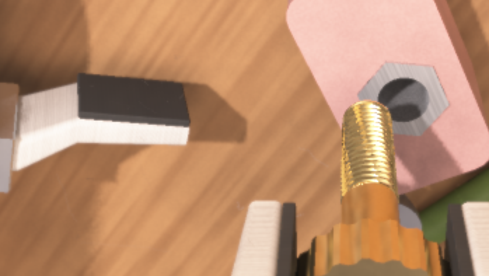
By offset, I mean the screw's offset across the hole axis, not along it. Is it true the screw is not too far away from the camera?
Yes
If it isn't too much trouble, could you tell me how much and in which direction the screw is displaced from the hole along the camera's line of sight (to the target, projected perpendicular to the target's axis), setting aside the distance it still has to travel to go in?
7.8 mm toward the camera
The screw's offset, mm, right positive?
-9.3 mm
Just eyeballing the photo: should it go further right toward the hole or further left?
It should go further right.
